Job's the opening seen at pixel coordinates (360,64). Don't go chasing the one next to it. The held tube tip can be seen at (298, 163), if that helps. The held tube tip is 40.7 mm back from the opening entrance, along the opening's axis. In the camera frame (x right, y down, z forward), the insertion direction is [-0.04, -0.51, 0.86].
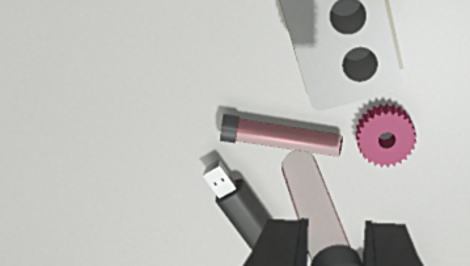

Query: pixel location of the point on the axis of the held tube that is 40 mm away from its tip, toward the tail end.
(333, 261)
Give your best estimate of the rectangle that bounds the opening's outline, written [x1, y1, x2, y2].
[342, 46, 378, 82]
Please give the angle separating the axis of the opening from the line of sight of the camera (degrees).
19°
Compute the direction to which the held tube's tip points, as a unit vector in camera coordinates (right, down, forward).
[-0.22, -0.58, 0.78]
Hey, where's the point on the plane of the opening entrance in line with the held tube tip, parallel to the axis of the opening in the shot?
(298, 104)
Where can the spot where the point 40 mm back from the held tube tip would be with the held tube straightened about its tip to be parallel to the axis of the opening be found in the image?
(297, 248)
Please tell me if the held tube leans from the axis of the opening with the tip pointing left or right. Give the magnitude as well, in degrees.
left, 10°
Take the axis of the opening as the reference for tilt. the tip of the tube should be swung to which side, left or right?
right
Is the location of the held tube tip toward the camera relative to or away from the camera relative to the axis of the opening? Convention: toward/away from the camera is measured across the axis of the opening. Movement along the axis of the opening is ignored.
away
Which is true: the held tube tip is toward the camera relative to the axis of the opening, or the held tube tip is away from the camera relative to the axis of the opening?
away
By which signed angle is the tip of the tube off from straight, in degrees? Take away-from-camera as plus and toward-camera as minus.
-7°
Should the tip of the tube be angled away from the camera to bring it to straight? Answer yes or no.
yes
